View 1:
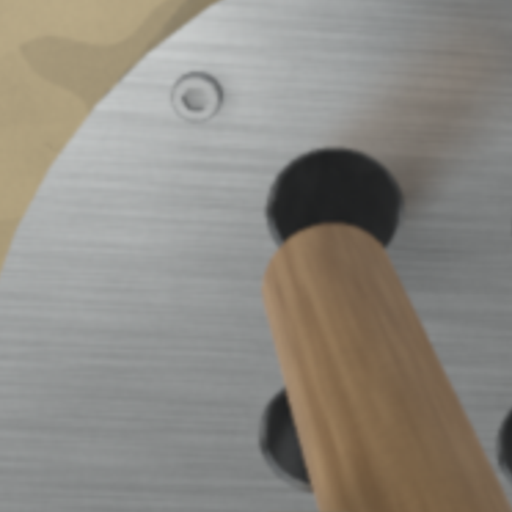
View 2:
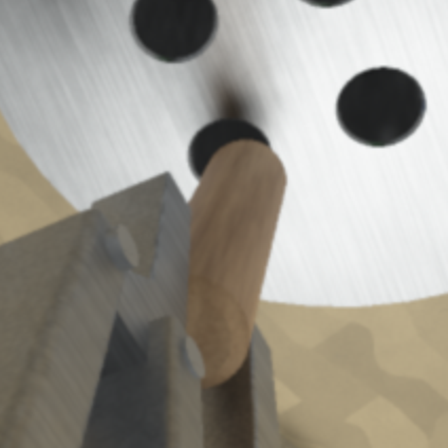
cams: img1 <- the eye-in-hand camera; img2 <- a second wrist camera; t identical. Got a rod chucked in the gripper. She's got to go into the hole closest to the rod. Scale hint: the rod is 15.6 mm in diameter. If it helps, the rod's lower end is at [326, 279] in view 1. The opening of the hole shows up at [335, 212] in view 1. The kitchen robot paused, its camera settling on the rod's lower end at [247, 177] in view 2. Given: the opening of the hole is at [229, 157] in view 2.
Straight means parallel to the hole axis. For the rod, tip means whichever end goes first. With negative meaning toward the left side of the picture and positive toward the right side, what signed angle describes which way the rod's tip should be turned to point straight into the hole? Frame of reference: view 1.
+13°
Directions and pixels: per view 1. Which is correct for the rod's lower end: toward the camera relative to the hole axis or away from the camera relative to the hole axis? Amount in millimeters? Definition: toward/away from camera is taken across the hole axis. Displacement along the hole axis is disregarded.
Away, 3.7 mm
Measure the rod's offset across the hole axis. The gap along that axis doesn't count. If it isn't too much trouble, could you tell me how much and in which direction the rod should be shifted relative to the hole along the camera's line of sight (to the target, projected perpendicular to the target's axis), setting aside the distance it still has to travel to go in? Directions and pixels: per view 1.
3.7 mm toward the camera
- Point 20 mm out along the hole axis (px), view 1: [320, 275]
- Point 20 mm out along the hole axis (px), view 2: [228, 201]
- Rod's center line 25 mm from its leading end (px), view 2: [234, 210]
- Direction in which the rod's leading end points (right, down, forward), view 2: [0.26, -0.23, 0.94]
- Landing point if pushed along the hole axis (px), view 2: [247, 150]
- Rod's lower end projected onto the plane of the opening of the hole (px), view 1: [335, 240]
